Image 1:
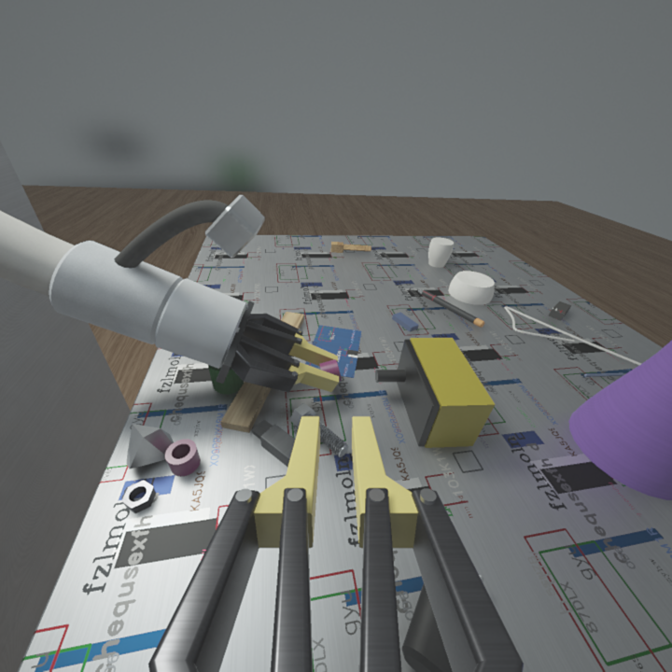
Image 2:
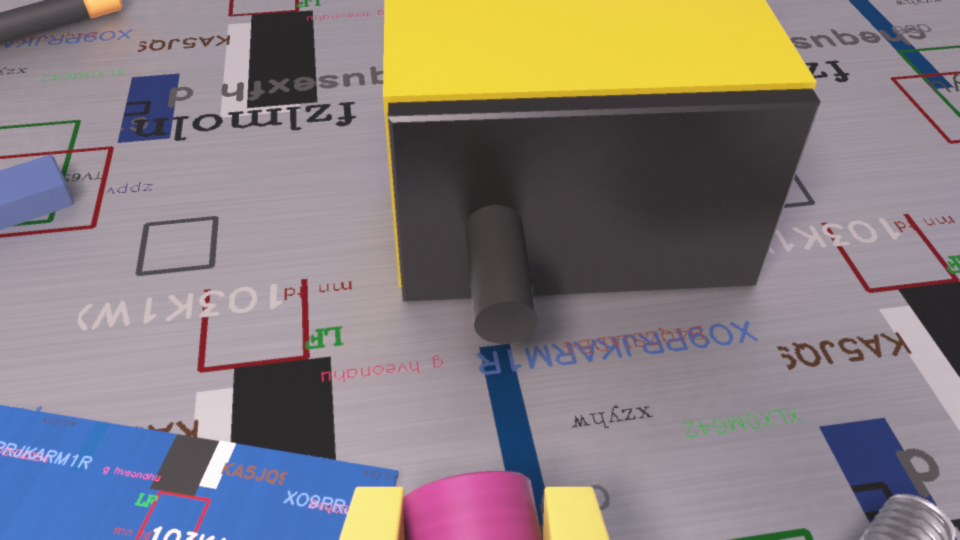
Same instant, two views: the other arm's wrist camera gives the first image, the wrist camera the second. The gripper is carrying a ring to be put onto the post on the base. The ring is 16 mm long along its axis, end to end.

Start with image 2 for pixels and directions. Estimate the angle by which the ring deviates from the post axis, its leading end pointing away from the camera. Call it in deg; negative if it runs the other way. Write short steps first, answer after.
If it were straight, the ring would be seen about 60° from end-on
It's seen about 75° from end-on
Its tail end leans 75 - 60 = 15° away from the camera, so its leading end points towards the camera
Answer: -15

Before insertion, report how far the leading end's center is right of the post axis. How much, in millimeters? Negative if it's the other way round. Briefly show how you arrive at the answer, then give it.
Leading end at [465, 492], post at [505, 323]
Gap along the axis ≈ 34.7 mm
Pushed straight on, it lands at [454, 326]
Its miss has a component of 51.2 px left
Scale that way ≈ 5.34 px/mm
Offset = 51.2 / 5.34 = 9.6 mm
Answer: -9.6

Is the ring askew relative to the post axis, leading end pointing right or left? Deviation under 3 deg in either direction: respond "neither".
Left
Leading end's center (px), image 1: [338, 369]
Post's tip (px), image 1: [376, 376]
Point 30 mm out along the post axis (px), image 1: [344, 376]
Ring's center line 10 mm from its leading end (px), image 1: [328, 372]
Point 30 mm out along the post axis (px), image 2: [522, 462]
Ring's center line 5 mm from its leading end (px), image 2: [470, 523]
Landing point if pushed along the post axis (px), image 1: [374, 369]
